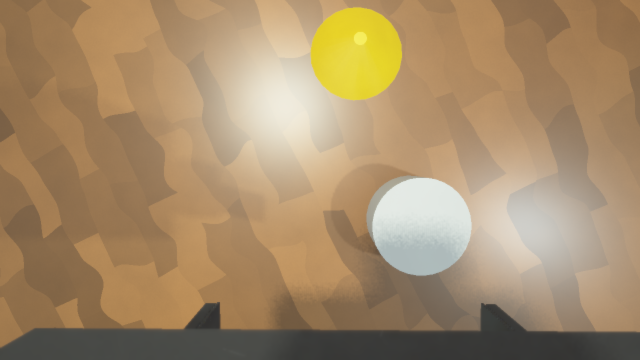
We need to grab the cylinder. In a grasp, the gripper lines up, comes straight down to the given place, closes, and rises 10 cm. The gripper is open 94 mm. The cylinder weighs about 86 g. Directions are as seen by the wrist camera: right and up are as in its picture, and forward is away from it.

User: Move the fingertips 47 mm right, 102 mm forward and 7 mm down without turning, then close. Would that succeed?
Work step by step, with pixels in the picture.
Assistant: Open fingertips: (336, 271) and (484, 271)
Their height above the table: 24 mm
Way in: clear.
The fingers overlap it by 9 mm from their tips.
They meet a corner or a slope.
That's too steep for friction to hold.
Answer: No

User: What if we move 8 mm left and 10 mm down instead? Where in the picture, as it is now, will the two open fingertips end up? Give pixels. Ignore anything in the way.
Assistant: (198, 350) and (457, 352)

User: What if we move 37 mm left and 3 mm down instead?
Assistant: (120, 331) and (378, 333)

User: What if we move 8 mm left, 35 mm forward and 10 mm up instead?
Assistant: (224, 269) and (429, 270)

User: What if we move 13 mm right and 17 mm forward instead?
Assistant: (264, 305) and (494, 306)

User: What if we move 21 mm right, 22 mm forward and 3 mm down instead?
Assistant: (284, 310) and (508, 311)

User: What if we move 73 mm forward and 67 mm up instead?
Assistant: (255, 153) and (423, 152)

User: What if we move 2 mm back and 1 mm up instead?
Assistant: (219, 320) and (482, 322)
